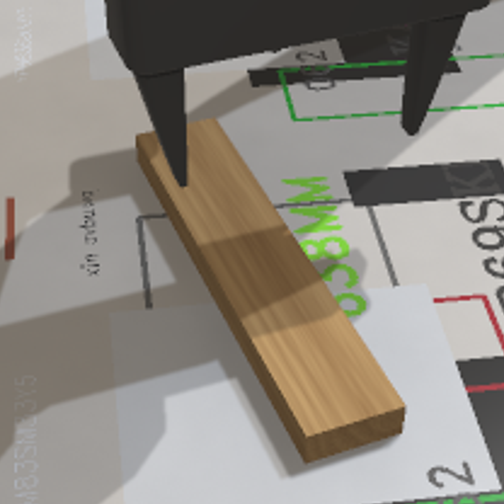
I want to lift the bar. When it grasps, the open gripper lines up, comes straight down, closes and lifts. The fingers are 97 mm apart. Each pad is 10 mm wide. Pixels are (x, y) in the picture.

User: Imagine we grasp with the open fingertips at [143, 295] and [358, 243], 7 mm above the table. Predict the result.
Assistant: It's held firmly, and lifts cleanly.
